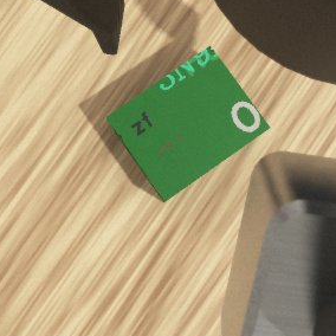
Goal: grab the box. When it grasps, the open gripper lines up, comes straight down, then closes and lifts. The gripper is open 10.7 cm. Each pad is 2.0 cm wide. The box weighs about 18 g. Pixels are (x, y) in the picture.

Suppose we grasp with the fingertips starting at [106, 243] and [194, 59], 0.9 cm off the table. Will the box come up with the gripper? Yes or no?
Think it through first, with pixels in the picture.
Way in: a finger hits the box at [214, 58].
Answer: No
